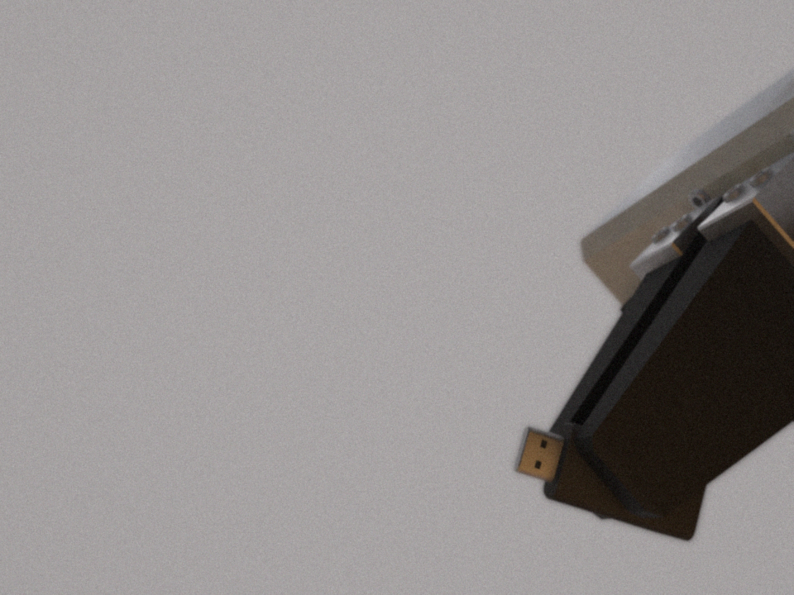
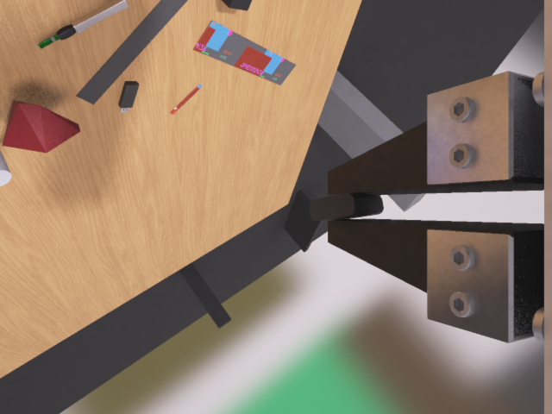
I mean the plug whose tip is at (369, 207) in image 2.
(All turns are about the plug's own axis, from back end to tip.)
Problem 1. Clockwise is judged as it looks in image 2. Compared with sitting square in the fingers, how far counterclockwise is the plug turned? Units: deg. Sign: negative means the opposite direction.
9

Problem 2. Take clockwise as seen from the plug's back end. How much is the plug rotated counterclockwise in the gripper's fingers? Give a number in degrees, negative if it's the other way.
9

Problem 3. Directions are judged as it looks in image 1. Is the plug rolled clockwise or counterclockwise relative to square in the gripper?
Clockwise

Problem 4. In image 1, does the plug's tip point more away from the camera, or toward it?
Toward
